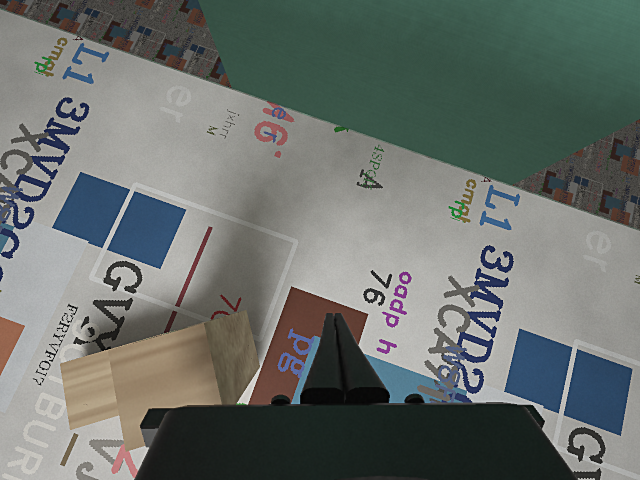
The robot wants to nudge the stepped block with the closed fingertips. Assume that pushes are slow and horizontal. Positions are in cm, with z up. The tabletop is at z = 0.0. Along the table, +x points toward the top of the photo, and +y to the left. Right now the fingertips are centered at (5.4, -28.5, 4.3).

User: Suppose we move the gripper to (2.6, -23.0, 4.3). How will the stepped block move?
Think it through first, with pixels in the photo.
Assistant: The push goes from (333, 319) to (193, 393).
In the photo, it goes mostly left.
The center of mass is at (181, 365). Projected to the push's height, it's at (165, 374).
The push's line passes below the center of mass.
Pushing left, below the center of mass, turns it clockwise.
Answer: It slides, and turns clockwise by about 35° (seen from above).
